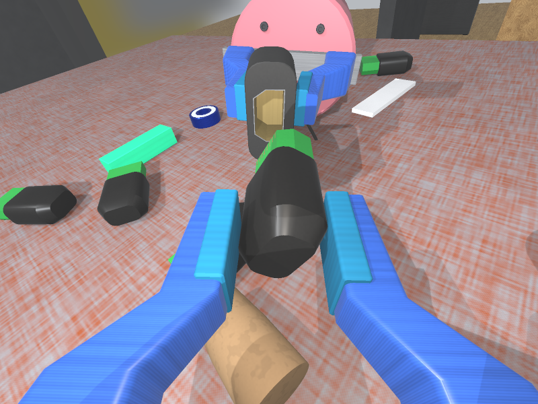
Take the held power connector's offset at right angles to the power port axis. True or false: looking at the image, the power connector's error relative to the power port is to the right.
True

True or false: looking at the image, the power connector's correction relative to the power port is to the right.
False

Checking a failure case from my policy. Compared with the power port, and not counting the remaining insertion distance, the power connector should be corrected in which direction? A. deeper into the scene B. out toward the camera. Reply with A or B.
B

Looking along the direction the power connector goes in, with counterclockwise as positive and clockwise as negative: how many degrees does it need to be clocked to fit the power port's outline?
29°
